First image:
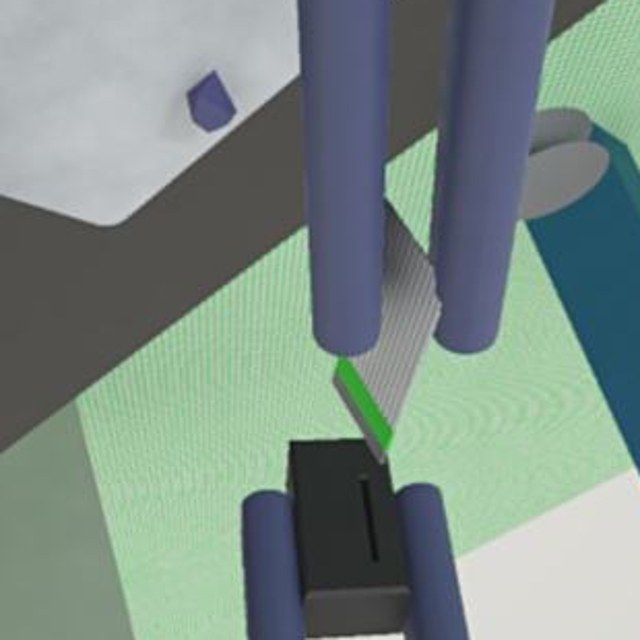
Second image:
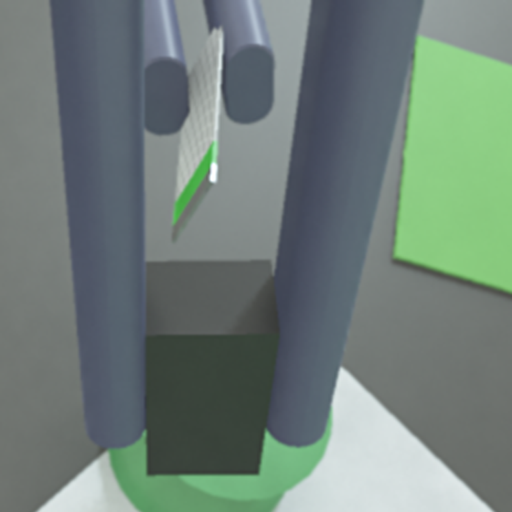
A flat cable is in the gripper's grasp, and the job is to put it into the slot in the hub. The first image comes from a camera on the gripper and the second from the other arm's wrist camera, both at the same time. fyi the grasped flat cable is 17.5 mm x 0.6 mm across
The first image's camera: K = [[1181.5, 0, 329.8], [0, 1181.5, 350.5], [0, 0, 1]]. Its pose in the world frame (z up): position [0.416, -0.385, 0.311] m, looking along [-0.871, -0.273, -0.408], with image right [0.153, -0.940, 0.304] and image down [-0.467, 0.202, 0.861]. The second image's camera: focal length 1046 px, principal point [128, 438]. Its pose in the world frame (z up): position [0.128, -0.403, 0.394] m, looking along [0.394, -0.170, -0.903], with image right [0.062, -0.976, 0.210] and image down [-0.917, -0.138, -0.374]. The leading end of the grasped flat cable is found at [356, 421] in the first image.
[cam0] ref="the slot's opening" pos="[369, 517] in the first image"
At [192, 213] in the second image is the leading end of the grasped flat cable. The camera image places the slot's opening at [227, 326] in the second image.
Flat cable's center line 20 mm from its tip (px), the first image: [380, 350]
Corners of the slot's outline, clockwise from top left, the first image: [360, 477], [366, 477], [378, 559], [372, 560]
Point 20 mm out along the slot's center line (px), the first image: [380, 452]
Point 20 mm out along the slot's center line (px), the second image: [221, 242]
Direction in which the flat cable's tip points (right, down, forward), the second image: [-0.09, 0.85, -0.52]
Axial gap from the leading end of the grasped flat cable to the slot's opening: 28.3 mm
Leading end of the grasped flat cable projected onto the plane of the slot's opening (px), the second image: [198, 329]
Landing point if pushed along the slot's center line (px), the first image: [343, 516]
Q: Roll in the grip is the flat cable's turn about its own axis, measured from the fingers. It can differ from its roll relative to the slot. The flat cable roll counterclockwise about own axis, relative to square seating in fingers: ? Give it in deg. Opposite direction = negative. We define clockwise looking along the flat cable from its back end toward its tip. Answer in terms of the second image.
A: 27
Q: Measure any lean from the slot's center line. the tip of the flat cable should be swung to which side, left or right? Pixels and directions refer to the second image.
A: right
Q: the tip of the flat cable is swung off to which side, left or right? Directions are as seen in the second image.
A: left
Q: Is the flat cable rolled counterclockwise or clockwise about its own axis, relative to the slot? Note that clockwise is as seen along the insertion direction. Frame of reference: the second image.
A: Counterclockwise
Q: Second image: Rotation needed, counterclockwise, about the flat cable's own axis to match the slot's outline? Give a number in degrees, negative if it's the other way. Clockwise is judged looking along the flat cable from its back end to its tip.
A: -22
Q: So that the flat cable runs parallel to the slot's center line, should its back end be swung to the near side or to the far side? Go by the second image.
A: Far side
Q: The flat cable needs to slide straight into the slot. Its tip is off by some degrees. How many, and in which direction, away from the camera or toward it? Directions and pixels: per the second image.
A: 5 degrees, away from the camera.
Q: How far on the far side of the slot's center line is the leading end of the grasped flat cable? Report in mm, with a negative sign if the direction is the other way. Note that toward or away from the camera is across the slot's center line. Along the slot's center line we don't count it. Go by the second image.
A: 0.0
